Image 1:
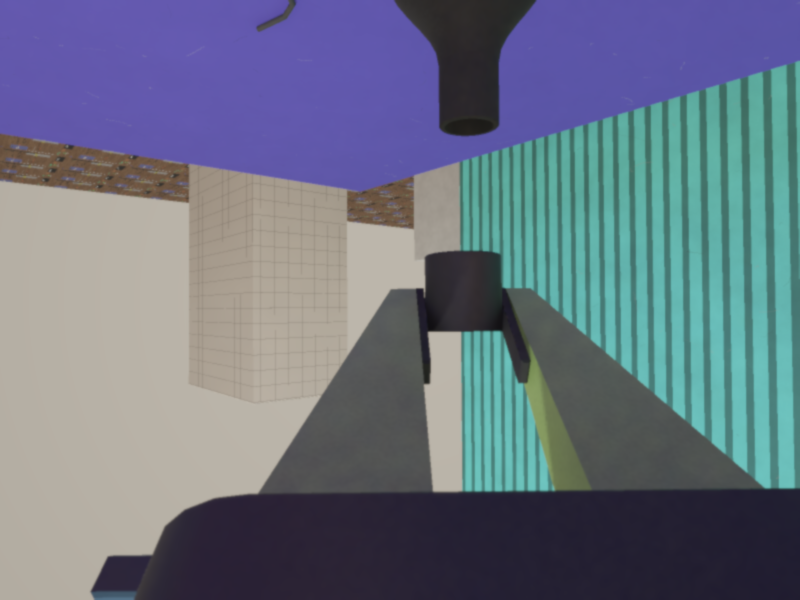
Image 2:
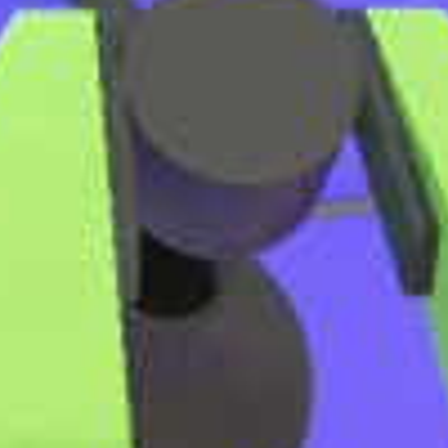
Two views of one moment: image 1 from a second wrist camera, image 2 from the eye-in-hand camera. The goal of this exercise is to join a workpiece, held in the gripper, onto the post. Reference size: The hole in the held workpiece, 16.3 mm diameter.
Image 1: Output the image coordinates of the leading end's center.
(462, 255)
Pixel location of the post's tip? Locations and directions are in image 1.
(469, 127)
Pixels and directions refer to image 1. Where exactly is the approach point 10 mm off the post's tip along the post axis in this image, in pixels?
(469, 165)
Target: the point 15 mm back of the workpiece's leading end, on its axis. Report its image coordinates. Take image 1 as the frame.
(463, 314)
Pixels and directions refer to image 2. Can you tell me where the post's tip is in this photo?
(167, 263)
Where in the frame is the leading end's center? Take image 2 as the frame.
(218, 159)
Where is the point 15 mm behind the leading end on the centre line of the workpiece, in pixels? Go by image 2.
(236, 94)
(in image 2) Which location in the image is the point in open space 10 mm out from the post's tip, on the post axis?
(173, 230)
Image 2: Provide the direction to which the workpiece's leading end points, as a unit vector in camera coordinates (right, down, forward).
[-0.01, 0.43, 0.90]
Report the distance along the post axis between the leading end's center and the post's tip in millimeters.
34 mm
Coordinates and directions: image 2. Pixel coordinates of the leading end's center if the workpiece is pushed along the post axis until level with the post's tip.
(188, 282)
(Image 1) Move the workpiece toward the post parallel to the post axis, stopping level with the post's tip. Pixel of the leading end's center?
(461, 124)
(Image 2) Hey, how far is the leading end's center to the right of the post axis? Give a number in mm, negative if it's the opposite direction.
3
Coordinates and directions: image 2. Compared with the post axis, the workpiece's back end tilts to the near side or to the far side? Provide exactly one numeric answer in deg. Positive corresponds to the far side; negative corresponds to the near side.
-2
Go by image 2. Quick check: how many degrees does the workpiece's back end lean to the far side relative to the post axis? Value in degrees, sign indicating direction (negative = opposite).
-2
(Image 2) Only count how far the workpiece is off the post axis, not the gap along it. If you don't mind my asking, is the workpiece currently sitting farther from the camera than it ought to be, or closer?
closer
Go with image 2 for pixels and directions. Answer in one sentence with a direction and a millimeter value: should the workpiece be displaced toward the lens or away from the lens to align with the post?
It should be displaced 2 mm away from the lens.
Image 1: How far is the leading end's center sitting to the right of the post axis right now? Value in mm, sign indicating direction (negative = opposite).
-2
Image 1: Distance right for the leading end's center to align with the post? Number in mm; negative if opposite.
2
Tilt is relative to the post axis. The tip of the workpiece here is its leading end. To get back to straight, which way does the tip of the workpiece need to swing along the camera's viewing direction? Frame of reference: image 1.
Toward the camera
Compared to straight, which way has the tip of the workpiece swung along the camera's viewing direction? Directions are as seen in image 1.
Away from the camera
